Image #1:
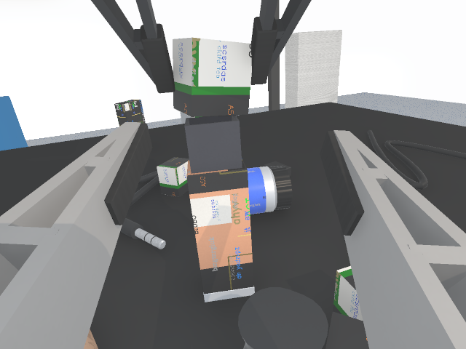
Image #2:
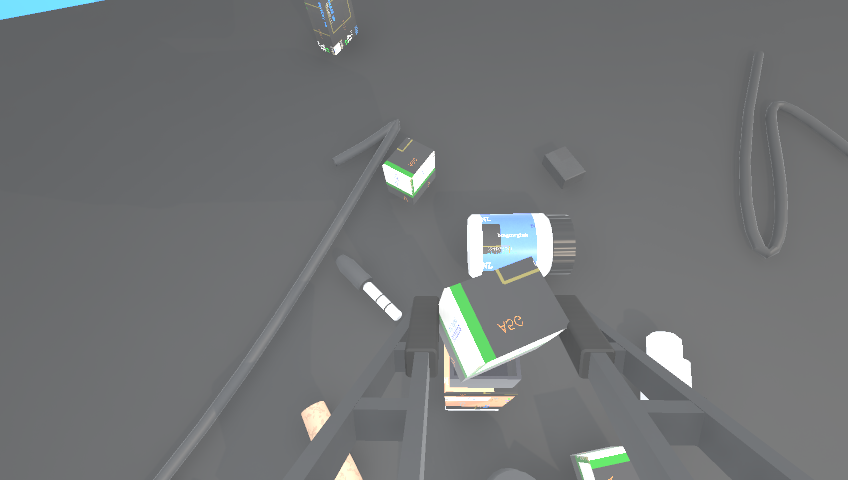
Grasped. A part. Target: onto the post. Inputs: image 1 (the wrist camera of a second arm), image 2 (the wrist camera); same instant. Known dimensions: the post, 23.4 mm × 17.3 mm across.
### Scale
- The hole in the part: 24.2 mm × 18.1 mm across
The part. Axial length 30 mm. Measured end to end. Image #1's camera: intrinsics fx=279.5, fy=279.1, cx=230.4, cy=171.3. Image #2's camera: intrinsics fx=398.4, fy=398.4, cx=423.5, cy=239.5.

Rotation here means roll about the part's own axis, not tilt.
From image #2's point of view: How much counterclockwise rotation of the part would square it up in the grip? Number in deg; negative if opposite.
-24
